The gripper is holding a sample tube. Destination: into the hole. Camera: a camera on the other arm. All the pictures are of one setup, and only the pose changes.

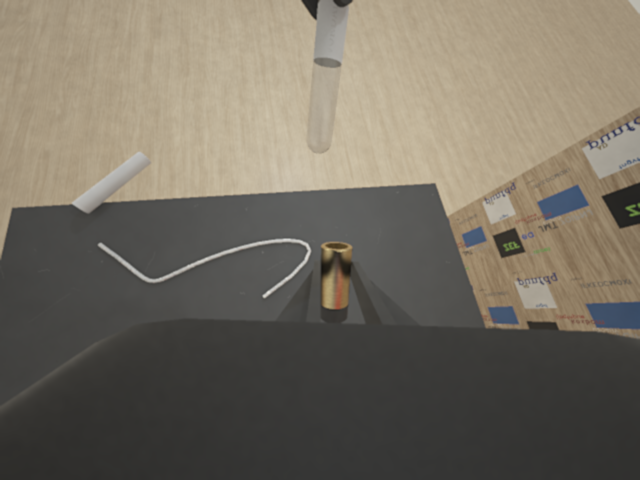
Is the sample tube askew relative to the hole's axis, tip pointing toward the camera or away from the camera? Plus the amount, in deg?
away, 7.8°

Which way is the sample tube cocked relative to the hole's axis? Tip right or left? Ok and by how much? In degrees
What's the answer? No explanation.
left, 5.3°

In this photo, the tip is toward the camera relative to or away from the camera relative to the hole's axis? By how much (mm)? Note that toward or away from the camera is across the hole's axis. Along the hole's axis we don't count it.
toward, 3.1 mm

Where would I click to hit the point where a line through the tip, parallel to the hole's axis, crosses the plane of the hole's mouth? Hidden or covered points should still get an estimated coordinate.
[315, 246]

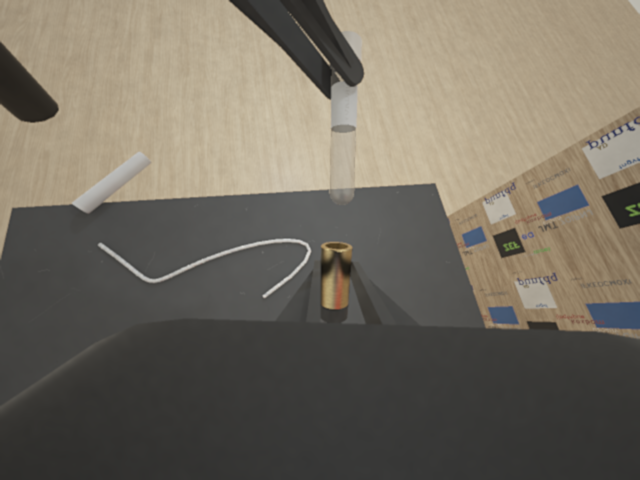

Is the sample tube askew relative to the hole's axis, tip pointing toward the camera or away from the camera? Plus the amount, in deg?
toward, 6.0°

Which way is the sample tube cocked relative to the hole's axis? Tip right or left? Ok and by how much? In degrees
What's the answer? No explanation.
right, 1.7°

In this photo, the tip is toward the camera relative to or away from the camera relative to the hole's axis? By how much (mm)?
toward, 4.2 mm

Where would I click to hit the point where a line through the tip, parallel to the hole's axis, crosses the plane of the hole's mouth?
[339, 248]

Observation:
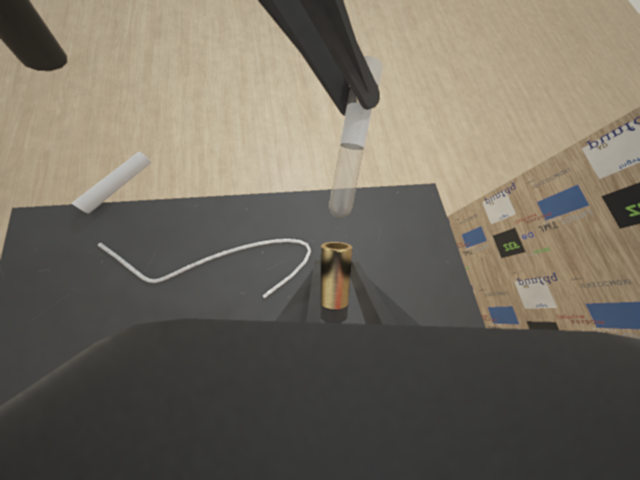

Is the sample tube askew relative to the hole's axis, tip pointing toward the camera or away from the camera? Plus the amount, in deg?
toward, 5.5°

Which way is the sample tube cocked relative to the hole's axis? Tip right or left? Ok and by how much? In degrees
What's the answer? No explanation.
left, 7.8°

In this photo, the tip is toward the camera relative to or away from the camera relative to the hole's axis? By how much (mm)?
away, 0.2 mm

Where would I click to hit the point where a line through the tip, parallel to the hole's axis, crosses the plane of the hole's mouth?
[336, 245]

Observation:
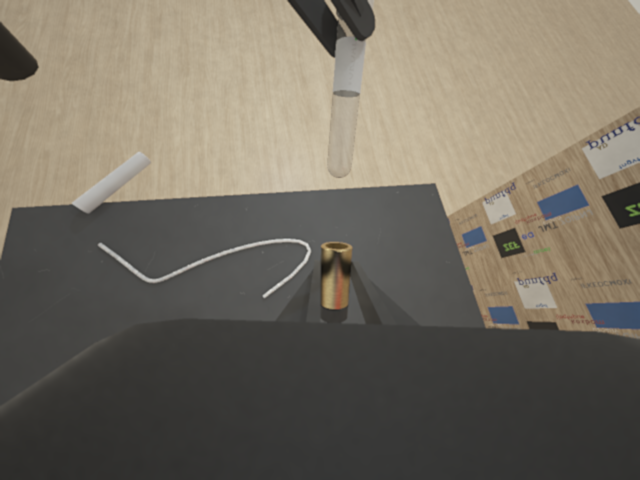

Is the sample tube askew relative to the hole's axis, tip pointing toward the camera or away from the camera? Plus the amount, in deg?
away, 5.6°

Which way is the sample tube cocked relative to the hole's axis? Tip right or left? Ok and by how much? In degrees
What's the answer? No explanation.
left, 2.7°

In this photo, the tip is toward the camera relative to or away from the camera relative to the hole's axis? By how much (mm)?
toward, 2.1 mm

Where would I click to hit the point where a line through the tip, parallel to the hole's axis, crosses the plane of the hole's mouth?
[334, 246]

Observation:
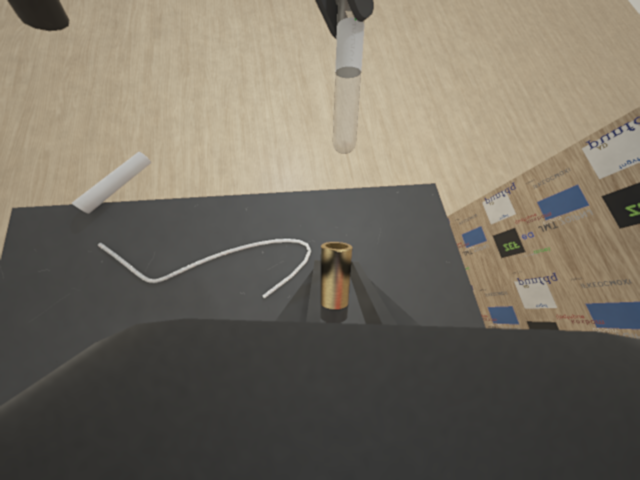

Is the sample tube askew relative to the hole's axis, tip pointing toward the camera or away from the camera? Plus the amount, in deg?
0.0°

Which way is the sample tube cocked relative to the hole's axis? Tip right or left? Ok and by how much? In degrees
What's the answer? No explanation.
0.0°

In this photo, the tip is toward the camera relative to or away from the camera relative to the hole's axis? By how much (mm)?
away, 4.9 mm

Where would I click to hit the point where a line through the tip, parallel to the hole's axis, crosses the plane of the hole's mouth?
[338, 243]

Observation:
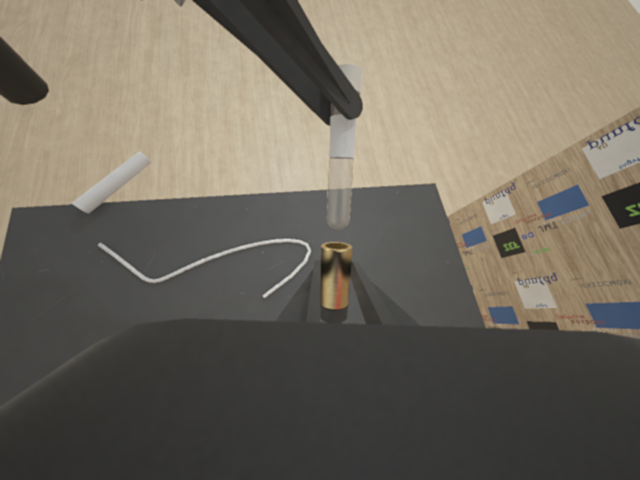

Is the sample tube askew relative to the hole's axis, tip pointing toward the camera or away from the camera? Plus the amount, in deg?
0.0°

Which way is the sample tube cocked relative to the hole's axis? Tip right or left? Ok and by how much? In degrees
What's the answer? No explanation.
0.0°

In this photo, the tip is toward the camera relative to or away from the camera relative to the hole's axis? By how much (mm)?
0.0 mm

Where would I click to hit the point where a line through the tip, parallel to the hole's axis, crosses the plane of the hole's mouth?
[336, 245]

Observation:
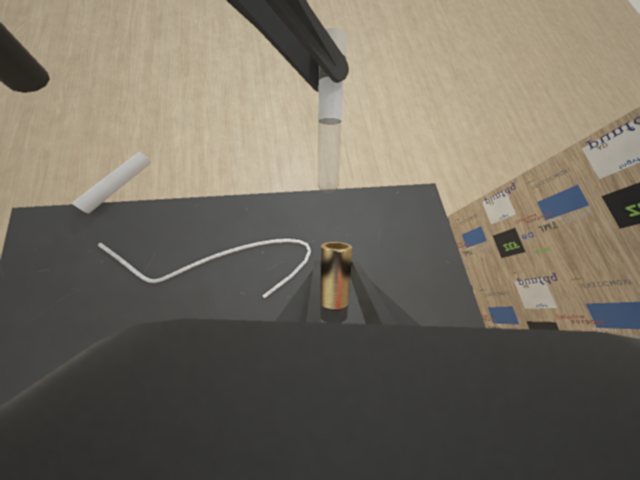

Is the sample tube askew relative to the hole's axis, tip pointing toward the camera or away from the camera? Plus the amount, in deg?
toward, 2.5°

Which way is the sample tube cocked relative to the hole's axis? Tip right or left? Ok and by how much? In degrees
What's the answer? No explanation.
right, 0.8°

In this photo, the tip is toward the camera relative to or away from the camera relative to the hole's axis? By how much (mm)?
away, 8.6 mm

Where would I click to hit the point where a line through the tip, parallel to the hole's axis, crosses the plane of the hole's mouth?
[325, 241]
